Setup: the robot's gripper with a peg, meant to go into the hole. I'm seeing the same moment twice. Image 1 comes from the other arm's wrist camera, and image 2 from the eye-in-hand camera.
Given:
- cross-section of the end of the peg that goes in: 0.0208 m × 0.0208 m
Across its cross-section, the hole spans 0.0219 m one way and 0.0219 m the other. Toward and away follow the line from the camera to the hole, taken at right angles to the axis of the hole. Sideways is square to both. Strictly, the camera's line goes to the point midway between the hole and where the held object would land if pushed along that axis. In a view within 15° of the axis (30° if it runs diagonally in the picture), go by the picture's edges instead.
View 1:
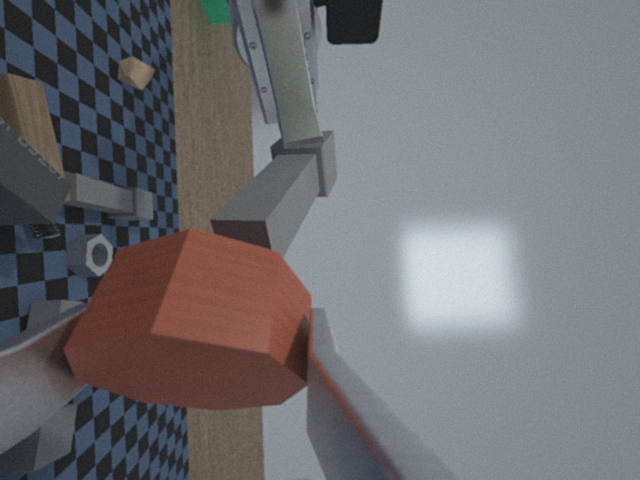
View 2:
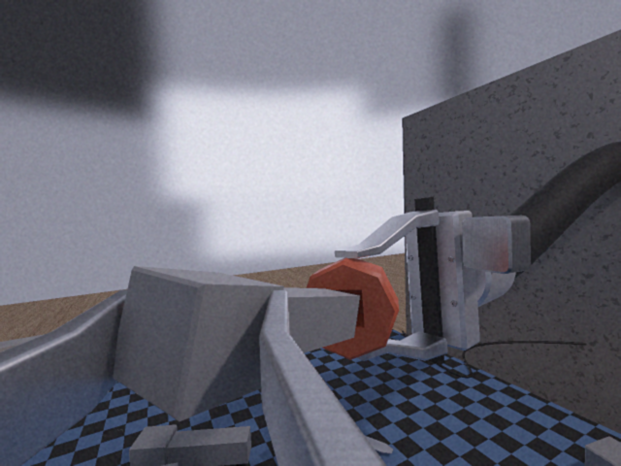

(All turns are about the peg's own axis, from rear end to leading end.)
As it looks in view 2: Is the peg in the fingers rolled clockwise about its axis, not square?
Yes
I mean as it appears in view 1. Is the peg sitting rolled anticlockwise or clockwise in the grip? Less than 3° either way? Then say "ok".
Anticlockwise
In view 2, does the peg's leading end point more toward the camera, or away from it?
Away
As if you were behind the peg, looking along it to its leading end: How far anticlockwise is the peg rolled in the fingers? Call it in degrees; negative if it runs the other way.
-10
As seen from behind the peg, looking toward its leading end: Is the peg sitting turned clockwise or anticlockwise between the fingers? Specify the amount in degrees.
Clockwise, 10°
